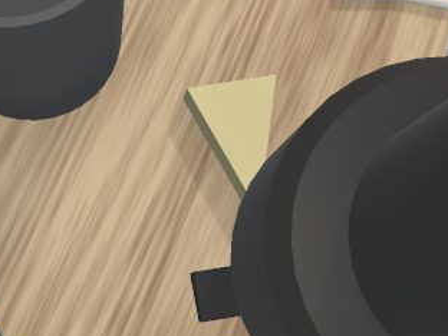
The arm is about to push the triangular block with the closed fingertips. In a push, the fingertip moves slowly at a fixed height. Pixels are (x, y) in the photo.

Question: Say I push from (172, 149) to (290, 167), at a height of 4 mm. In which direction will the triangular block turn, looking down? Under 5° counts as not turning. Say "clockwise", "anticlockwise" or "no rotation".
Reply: anticlockwise
